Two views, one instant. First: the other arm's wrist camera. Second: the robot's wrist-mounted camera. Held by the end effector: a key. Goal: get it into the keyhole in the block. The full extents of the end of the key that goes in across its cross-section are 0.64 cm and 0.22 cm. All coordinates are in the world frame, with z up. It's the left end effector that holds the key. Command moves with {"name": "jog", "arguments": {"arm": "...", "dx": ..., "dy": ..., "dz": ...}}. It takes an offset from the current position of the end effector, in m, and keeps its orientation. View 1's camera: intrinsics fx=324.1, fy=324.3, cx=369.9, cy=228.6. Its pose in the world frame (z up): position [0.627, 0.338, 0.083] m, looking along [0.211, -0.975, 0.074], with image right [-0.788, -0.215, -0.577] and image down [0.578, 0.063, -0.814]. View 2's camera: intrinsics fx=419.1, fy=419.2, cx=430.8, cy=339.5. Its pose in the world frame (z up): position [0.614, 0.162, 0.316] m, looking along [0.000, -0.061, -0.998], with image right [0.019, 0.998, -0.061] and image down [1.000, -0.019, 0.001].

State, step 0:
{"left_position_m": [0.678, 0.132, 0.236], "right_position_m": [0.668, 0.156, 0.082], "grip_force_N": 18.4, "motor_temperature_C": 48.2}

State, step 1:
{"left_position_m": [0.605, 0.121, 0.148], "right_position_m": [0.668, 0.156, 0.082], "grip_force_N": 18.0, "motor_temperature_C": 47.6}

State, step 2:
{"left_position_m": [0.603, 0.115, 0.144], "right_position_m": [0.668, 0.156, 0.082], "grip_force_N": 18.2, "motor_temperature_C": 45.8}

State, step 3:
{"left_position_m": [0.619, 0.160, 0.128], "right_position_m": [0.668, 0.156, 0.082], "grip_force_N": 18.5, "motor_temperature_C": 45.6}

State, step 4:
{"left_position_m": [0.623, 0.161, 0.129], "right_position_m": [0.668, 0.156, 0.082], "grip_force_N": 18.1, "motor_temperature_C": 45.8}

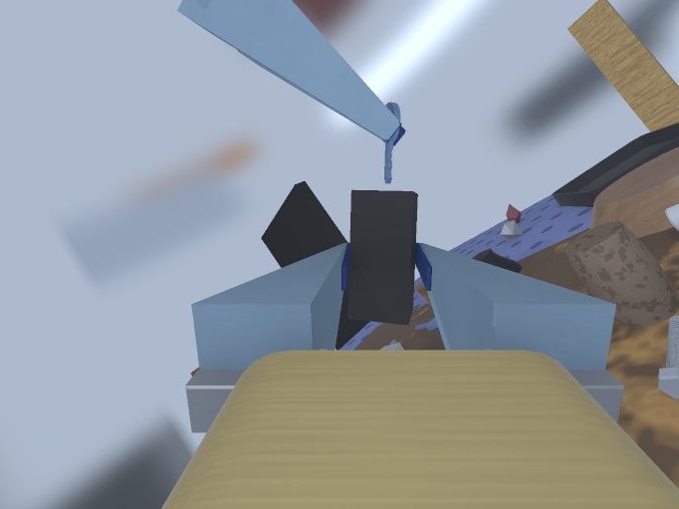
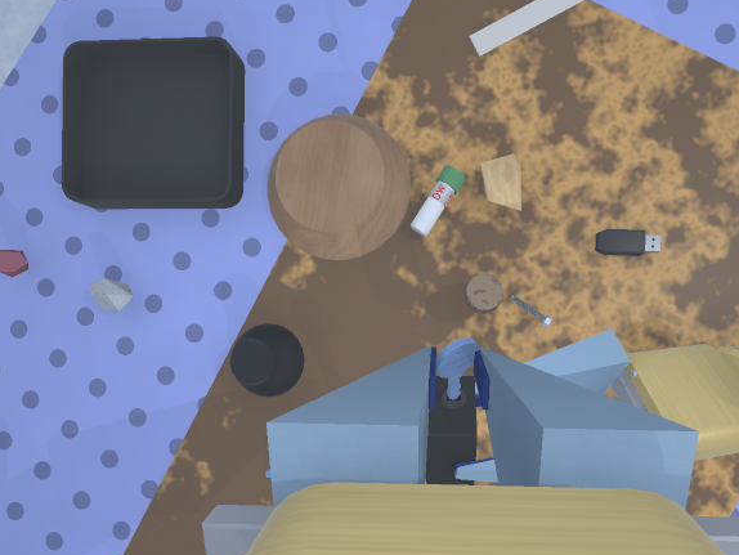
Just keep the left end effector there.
{"name": "jog", "arguments": {"arm": "left", "dx": 0.000, "dy": 0.000, "dz": 0.000}}

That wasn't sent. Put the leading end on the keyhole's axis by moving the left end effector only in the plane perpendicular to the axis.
{"name": "jog", "arguments": {"arm": "left", "dx": -0.002, "dy": 0.000, "dz": -0.001}}

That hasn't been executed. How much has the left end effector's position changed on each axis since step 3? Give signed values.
[0.004, 0.001, 0.001]
